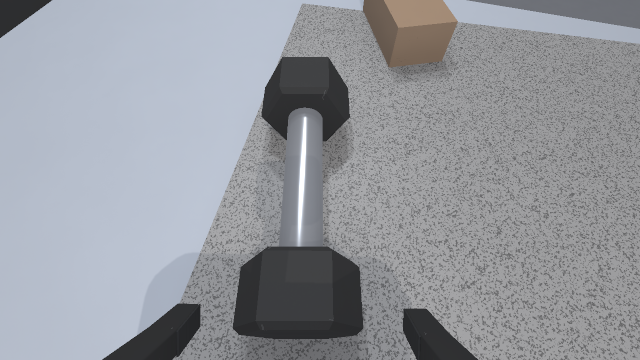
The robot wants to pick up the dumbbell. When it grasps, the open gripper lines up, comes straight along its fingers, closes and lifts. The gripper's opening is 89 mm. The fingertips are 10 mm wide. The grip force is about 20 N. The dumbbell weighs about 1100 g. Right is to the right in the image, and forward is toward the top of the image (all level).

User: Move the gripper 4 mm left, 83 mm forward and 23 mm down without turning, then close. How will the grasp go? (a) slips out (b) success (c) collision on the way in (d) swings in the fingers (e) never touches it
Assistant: b
